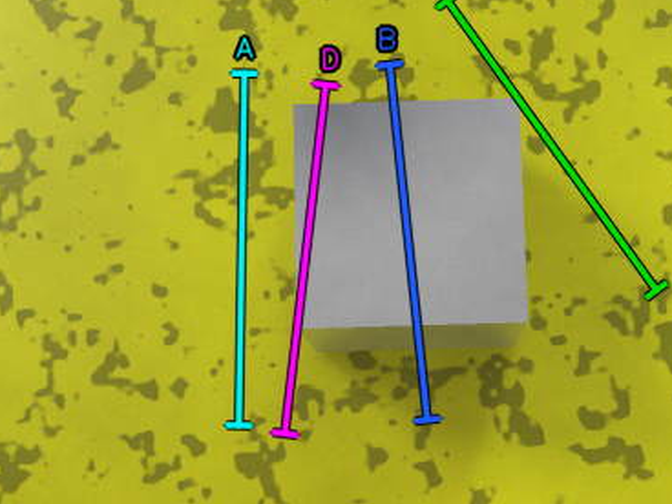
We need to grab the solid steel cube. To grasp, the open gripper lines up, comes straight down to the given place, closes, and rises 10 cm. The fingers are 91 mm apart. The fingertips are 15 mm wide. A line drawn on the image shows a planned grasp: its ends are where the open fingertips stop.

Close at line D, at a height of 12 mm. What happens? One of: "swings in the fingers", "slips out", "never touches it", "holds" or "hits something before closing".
slips out
